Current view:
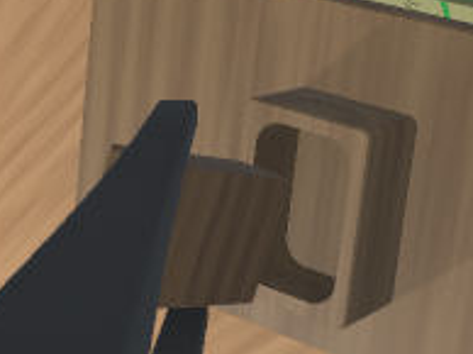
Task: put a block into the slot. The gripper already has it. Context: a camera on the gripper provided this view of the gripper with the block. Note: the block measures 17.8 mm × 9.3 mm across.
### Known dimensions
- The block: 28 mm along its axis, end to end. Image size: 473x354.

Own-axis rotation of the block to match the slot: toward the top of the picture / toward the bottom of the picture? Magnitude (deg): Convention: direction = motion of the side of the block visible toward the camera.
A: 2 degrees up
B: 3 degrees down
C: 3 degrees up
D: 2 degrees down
C

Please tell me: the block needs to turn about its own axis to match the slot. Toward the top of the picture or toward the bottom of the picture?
Up

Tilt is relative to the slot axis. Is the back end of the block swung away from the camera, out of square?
No

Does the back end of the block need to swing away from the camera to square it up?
Yes

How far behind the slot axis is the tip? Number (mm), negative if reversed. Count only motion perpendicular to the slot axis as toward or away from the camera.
+0.3

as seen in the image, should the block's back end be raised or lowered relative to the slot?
it should be lowered.

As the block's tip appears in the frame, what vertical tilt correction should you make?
Tip tilted up

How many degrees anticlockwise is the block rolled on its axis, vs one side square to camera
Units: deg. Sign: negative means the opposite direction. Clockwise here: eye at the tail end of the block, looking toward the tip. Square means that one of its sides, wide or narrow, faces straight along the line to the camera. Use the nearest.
-18

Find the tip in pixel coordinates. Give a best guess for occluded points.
(247,231)

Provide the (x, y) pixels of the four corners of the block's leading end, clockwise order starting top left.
(242,164), (289,183), (252,299), (205,278)

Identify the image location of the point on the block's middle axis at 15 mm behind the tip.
(182,228)

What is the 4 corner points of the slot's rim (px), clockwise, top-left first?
(258,116), (353,144), (331,311), (240,277)

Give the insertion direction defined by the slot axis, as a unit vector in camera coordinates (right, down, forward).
[0.51, -0.12, 0.85]

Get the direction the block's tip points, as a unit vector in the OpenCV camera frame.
[0.44, 0.13, 0.89]

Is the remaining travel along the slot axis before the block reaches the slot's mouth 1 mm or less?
No

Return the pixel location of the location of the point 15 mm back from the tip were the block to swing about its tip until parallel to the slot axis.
(176,257)

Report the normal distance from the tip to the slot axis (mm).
0.3 mm

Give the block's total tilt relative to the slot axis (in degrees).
15 degrees
